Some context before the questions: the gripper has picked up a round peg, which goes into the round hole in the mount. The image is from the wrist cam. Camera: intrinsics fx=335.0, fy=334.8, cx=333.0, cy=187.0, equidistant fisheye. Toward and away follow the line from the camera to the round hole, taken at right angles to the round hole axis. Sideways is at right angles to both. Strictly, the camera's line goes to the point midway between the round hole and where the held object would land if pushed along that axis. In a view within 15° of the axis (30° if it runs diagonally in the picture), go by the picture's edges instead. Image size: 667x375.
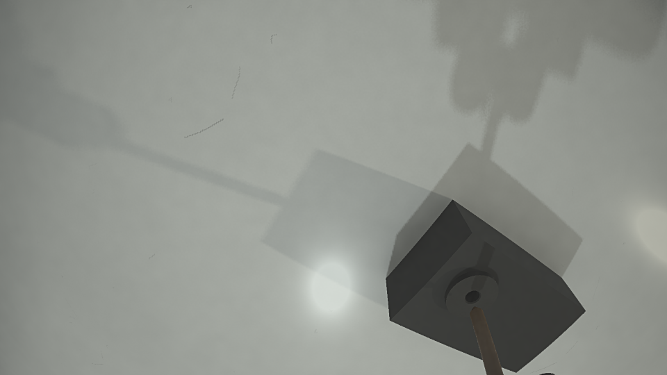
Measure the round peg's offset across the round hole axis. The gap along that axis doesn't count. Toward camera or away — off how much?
0.9 mm away from the camera.
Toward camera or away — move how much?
0.9 mm toward the camera.
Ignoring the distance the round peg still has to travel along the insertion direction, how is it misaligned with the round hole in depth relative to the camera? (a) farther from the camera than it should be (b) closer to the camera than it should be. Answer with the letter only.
a
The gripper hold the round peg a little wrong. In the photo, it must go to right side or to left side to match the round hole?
Right side
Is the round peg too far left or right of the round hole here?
left
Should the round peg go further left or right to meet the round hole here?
right
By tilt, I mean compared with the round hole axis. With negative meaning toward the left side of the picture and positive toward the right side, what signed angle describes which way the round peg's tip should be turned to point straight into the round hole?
-2°
